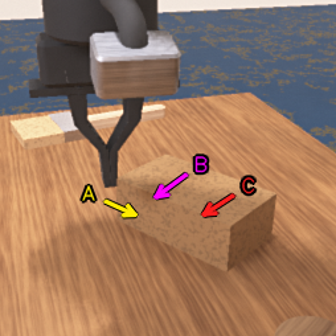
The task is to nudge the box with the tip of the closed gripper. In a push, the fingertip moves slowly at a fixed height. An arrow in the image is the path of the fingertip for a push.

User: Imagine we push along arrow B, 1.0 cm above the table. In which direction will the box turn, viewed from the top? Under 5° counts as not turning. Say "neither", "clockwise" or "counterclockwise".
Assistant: counterclockwise

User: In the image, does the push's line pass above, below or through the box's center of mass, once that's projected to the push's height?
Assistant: Above it

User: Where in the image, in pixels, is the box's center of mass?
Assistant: (193, 207)

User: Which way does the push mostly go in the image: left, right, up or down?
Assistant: left

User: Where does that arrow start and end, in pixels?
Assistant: From (186, 174) to (156, 196)
